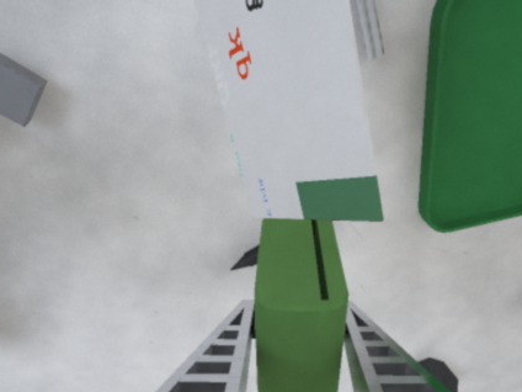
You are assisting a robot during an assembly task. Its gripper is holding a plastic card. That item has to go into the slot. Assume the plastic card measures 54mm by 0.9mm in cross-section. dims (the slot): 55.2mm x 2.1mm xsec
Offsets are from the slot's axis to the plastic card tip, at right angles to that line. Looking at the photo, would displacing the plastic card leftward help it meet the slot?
No
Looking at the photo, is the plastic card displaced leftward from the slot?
Yes
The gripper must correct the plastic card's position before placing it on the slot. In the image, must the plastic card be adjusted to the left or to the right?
To the right
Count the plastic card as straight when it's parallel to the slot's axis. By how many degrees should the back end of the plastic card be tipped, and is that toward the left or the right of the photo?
15°, toward the right.
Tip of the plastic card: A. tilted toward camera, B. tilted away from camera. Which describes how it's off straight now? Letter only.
A
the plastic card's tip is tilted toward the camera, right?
yes
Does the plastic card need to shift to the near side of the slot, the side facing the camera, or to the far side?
far
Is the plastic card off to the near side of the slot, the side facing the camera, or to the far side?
near
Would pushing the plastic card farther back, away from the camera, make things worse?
No
